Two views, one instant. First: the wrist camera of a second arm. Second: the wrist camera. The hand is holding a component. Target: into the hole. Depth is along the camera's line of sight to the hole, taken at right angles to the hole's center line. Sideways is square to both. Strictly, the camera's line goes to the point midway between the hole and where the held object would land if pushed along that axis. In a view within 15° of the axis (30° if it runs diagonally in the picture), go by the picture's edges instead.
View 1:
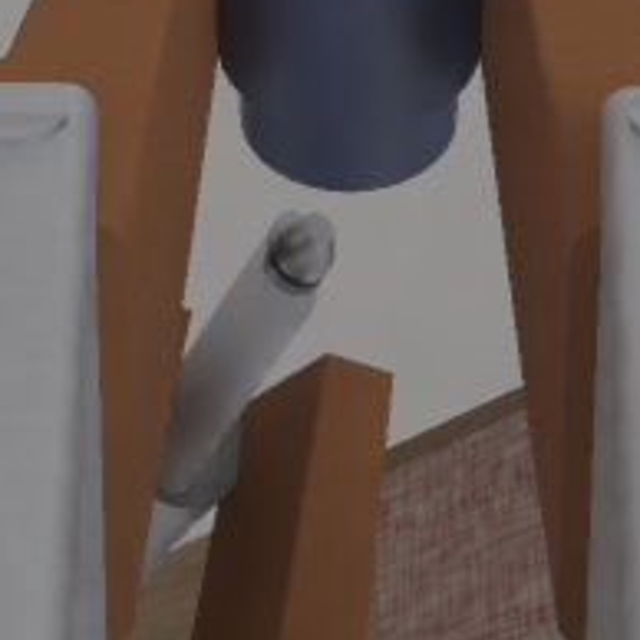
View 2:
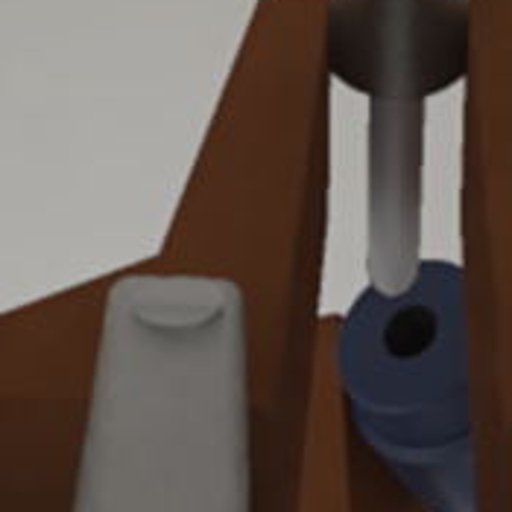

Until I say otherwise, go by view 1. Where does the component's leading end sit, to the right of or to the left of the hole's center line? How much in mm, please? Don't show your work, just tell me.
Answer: 2 mm left
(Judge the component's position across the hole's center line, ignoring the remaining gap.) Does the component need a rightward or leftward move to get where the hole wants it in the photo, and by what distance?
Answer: Rightward, 2 mm
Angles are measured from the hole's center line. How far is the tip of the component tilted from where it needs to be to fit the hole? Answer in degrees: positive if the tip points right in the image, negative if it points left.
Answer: +24.2°
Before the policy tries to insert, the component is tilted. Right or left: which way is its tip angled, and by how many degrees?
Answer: Right, 24.2 degrees
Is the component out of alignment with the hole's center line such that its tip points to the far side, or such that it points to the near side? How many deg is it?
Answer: 8.0° to the near side
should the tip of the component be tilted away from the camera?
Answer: yes
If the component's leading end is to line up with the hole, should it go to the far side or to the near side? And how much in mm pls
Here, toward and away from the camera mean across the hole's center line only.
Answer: 2 mm to the far side
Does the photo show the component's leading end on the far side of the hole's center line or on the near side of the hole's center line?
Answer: near side
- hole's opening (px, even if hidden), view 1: (348, 116)
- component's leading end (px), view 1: (319, 227)
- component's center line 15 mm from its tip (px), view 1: (241, 340)
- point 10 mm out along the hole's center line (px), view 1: (348, 220)
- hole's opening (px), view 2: (410, 331)
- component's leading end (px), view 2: (392, 288)
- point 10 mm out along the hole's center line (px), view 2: (367, 274)
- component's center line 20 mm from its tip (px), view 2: (396, 126)
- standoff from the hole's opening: 9 mm
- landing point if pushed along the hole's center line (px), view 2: (431, 340)
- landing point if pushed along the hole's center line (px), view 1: (318, 131)
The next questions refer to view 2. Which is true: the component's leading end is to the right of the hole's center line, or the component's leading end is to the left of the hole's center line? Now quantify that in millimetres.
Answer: 1 mm right
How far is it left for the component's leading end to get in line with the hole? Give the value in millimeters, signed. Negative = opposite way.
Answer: 1
